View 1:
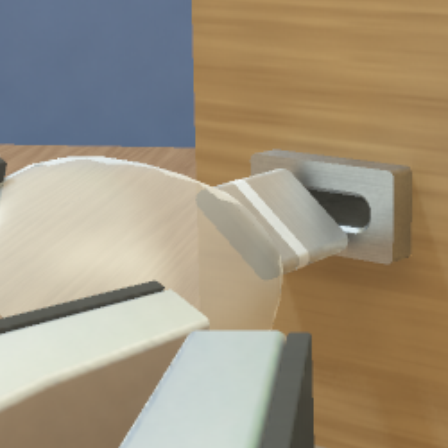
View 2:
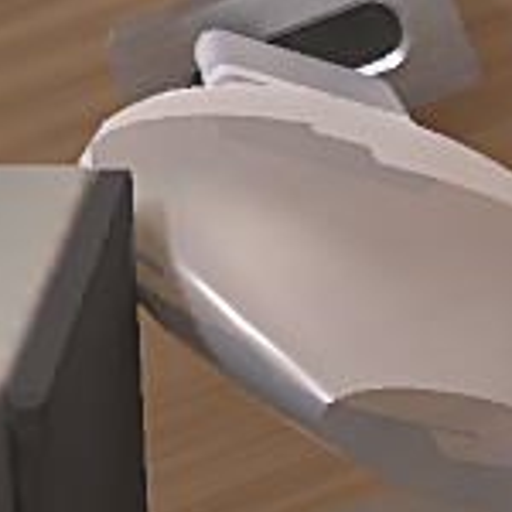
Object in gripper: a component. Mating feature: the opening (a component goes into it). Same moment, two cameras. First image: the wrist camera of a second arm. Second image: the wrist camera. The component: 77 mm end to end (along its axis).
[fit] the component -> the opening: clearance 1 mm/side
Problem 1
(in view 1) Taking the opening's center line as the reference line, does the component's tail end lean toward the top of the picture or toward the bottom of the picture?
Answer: down

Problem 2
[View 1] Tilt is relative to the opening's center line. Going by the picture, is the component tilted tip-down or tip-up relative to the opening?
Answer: tip-up

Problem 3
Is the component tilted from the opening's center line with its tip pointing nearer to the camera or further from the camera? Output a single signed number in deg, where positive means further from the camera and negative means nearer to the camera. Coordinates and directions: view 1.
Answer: 5

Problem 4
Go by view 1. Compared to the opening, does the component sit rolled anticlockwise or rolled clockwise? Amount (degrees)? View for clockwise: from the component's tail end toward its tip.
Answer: clockwise, 41 degrees

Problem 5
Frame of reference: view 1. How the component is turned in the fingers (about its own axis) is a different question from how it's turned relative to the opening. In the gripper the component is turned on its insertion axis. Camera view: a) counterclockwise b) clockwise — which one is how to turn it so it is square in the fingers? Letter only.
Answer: a

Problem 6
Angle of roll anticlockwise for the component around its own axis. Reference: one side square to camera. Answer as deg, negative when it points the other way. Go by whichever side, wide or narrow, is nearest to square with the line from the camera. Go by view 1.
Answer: 28

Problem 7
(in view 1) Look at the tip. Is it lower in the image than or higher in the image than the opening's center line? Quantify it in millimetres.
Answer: 0 mm
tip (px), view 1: (312, 209)
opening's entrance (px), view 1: (319, 207)
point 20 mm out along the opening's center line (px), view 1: (243, 228)
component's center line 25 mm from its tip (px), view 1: (227, 237)
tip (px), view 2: (293, 70)
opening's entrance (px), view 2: (295, 64)
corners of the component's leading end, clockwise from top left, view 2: (207, 25), (389, 80), (376, 115), (195, 60)
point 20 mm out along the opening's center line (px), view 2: (303, 137)
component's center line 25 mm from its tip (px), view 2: (333, 154)
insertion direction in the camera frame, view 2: [-0.09, -0.28, 0.96]
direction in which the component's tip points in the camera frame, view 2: [-0.18, -0.24, 0.95]
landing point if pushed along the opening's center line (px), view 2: (292, 65)
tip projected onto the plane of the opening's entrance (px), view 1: (318, 207)
